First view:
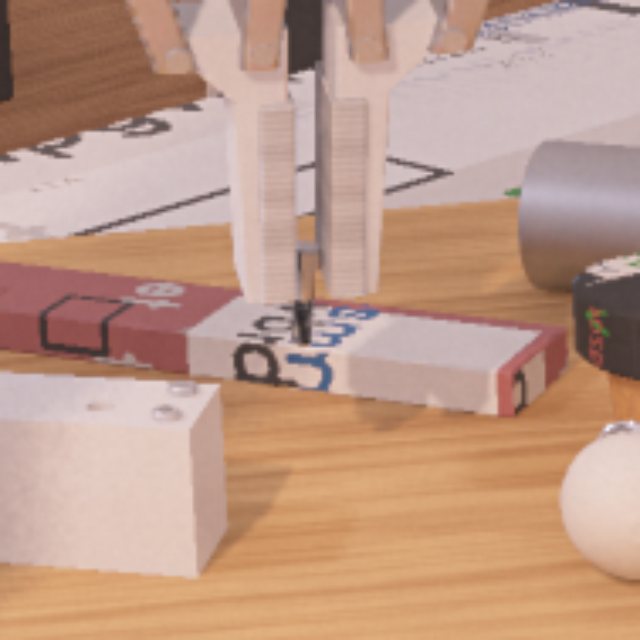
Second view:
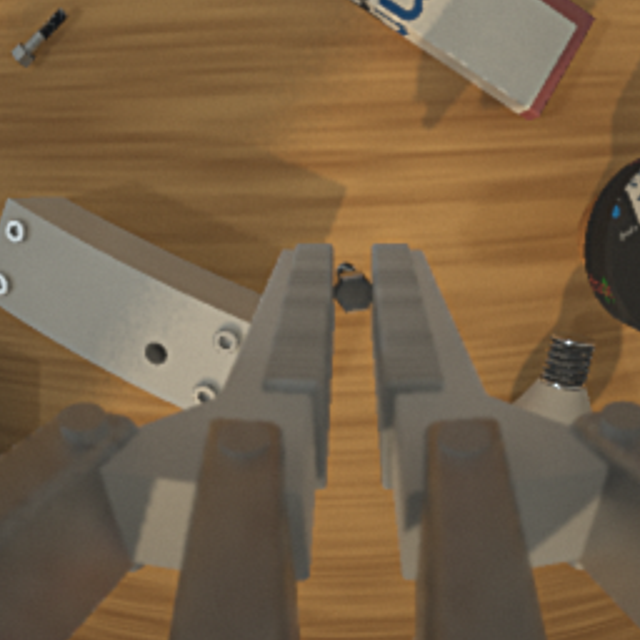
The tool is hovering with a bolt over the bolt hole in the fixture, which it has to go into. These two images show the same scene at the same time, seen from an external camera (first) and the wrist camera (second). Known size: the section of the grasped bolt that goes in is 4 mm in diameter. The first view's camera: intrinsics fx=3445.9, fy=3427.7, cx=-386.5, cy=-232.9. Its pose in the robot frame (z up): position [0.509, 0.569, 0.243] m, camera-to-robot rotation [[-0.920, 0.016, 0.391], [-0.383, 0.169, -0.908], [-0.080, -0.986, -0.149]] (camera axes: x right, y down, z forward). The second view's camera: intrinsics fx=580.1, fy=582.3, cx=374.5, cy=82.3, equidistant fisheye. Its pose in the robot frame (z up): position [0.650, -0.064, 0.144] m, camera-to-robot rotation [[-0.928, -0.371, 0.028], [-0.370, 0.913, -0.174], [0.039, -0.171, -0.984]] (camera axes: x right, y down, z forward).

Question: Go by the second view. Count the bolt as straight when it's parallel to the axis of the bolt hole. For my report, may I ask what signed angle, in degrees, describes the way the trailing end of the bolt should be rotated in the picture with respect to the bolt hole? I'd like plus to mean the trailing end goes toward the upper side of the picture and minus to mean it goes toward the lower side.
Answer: +2.6°

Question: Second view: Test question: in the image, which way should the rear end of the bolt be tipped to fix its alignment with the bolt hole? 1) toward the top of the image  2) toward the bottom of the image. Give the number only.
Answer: 1

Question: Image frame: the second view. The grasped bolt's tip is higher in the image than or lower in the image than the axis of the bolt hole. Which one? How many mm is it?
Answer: 19.9 mm higher

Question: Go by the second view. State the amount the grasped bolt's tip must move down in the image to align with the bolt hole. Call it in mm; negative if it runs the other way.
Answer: 19.9
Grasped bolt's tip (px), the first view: (301, 343)
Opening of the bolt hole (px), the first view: (100, 406)
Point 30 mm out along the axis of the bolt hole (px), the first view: (90, 248)
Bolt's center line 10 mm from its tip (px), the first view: (303, 292)
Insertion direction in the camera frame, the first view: [0.08, 0.99, 0.15]
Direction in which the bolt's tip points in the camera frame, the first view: [-0.01, 0.98, 0.20]
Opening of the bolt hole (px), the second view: (155, 353)
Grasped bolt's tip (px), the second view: (345, 271)
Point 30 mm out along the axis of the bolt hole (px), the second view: (99, 400)
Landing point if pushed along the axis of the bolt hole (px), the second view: (345, 269)
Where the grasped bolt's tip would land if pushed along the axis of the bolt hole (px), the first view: (302, 355)
